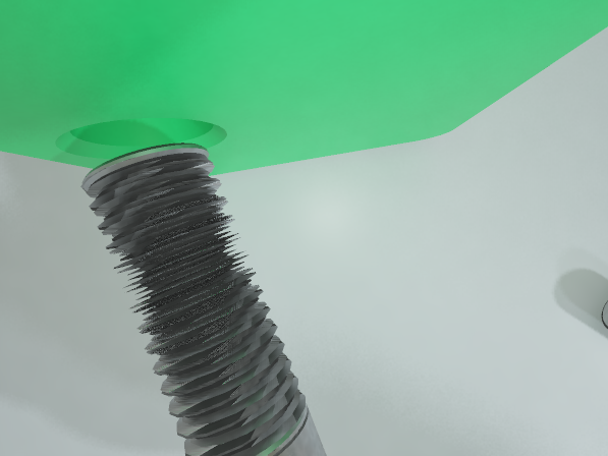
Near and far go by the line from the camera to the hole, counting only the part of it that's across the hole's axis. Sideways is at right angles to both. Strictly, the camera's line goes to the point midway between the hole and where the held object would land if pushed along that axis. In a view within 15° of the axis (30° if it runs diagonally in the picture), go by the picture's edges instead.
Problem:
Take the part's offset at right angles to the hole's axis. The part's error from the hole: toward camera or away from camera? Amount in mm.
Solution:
Toward camera, 1 mm.
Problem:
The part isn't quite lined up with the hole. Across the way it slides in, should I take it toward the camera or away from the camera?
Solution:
away
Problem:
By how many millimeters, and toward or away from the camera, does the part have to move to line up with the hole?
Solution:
1 mm away from the camera.
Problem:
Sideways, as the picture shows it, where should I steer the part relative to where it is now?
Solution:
Further right
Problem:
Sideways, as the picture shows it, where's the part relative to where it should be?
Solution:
Too far left
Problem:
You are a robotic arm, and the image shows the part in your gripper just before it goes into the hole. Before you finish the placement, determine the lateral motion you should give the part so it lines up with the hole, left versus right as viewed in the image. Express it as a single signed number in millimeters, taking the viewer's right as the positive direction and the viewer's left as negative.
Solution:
+1 mm
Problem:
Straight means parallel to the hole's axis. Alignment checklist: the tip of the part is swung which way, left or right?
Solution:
left
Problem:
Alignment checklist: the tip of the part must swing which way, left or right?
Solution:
right
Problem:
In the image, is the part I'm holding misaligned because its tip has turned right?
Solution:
No
